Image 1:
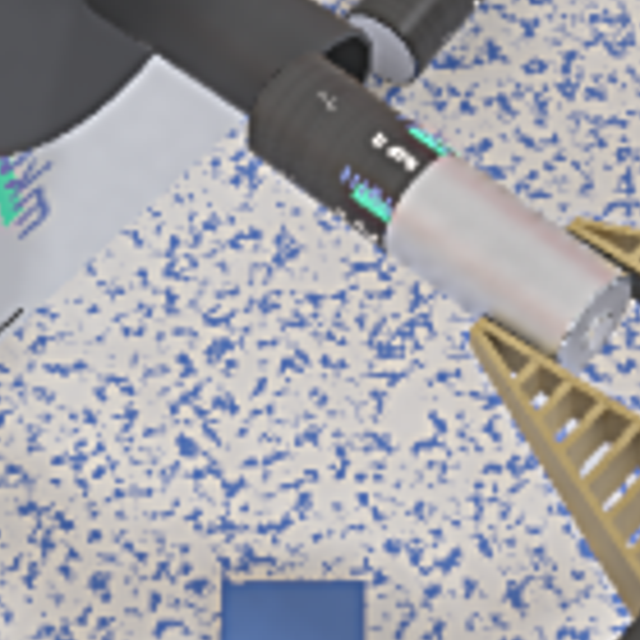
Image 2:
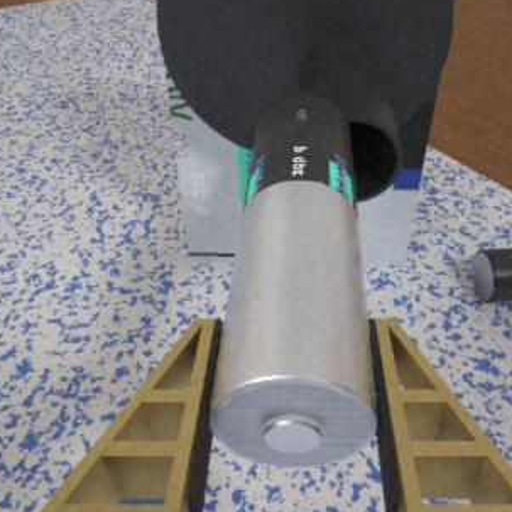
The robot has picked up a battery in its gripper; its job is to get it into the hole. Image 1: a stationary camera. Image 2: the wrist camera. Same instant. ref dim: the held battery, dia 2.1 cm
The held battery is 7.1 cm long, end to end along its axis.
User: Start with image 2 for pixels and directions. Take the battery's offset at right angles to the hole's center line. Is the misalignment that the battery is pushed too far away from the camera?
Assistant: No

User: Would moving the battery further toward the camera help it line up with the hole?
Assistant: No

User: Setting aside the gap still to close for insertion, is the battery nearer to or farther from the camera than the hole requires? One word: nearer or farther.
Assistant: nearer

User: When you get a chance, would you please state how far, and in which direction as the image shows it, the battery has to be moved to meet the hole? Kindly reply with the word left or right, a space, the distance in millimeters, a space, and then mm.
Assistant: right 10 mm

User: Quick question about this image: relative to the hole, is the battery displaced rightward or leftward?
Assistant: It's displaced leftward.

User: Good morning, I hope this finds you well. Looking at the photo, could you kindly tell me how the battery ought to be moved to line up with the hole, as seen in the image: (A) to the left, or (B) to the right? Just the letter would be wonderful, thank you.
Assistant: B
